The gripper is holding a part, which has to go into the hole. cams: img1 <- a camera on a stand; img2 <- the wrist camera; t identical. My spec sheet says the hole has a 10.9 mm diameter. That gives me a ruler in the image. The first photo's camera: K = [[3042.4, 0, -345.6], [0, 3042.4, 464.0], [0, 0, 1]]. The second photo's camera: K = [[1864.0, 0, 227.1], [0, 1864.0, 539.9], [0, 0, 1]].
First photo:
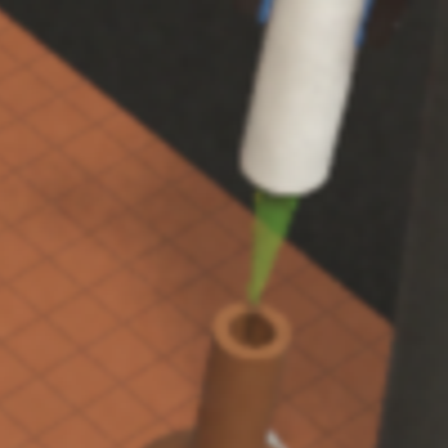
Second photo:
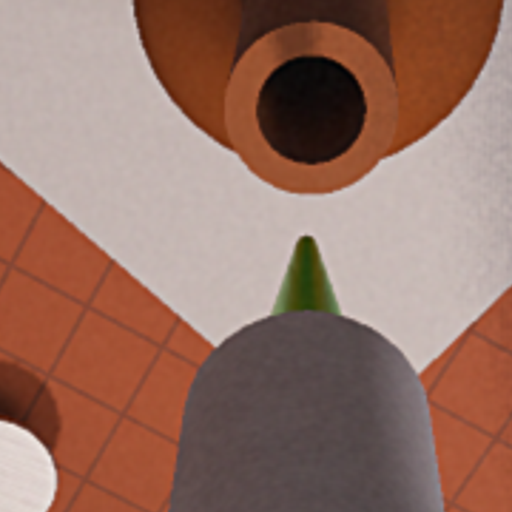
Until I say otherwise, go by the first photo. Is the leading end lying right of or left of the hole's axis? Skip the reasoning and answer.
Left
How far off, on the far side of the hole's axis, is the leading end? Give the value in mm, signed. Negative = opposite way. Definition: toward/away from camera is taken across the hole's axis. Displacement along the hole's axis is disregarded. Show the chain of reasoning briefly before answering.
The first photo: leading end at (253, 299), hole at (252, 330)
The second photo: leading end at (306, 245), hole at (311, 110)
Let g be the gap along the axis, d the offset away from the first photo's camera, and s the offset to the right in the first photo
s ≈ -1.2 mm
In the first photo it looks 6.8 mm out along the axis: 0.68 g + 0.73 d = 6.8
In the second photo it looks 12.1 mm out along the axis: 0.24 g - 0.96 d - 0.17 s = 12.1
Solving: g = 18.4 mm, d = -7.8 mm
Final answer: -7.8
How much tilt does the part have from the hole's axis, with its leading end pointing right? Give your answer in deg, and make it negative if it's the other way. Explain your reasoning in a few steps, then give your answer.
Leading end at (253, 299)
50 mm back along its center line: (290, 134)
If it were straight, that would be at (286, 133)
The difference has a component of 3.5 px right
At about 4.95 px/mm, that's 3.5 / 4.95 = 0.7 mm
Its tail end leans asin(0.7 / 50) = 1° that way, so its leading end points left
Final answer: -1
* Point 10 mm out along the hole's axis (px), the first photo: (258, 300)
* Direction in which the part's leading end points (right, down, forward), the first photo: [0.00, 0.63, 0.77]
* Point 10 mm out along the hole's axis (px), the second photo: (309, 136)
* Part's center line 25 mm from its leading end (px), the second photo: (306, 343)
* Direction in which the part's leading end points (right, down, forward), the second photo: [0.04, -0.45, 0.89]
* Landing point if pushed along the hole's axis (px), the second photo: (309, 189)
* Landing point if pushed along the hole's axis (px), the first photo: (241, 354)
